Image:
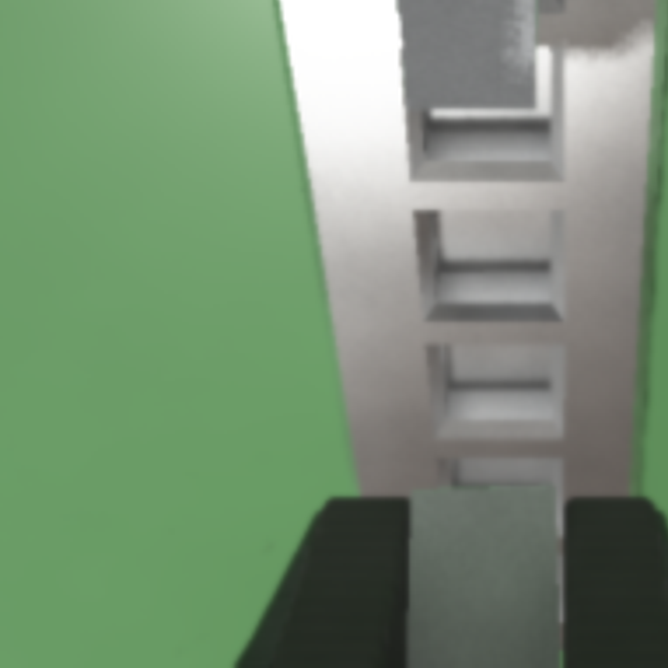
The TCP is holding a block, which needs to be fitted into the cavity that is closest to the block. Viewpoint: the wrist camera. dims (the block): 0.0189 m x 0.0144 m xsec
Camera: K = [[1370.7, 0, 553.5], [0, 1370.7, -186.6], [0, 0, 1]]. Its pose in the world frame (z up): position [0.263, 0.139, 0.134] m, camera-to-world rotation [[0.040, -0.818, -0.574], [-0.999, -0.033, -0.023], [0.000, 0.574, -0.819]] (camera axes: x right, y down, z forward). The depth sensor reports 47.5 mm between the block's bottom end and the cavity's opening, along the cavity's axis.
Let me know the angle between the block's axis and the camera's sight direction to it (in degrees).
81 degrees
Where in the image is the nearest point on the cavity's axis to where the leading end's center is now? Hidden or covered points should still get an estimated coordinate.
(465, 466)
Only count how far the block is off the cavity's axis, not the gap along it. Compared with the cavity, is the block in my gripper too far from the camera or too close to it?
It's too far from the camera.
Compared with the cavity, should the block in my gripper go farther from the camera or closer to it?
It should go closer to the camera.
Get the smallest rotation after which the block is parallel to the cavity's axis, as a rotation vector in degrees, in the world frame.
[-3, 20, 0]
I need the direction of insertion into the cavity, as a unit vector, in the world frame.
[0.00, 0.00, -1.00]
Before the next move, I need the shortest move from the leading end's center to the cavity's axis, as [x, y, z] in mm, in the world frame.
[6.8, 2.3, 0.0]
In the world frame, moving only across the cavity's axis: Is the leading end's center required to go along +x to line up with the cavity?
yes
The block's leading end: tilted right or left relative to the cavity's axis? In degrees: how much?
left, 3 degrees
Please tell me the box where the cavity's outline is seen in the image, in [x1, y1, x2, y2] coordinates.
[414, 58, 550, 172]
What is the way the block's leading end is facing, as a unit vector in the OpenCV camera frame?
[-0.03, -0.82, 0.57]
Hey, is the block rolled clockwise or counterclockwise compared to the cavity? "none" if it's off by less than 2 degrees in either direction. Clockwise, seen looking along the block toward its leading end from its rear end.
none
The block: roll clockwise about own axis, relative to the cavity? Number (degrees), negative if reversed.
0
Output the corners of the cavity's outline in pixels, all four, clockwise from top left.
(414, 58), (549, 58), (550, 172), (423, 172)
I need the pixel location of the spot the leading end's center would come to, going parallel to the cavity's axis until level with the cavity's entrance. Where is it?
(501, 152)
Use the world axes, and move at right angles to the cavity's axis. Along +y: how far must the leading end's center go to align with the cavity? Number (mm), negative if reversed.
2
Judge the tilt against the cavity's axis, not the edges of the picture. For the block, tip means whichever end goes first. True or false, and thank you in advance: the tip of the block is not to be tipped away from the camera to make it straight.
False
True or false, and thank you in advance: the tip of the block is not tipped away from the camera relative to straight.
True
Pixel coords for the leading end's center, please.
(486, 502)
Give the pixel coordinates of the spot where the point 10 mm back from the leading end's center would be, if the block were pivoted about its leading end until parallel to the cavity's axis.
(482, 601)
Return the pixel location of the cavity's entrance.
(484, 117)
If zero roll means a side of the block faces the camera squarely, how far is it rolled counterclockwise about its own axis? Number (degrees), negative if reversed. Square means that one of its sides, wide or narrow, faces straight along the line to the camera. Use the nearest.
2
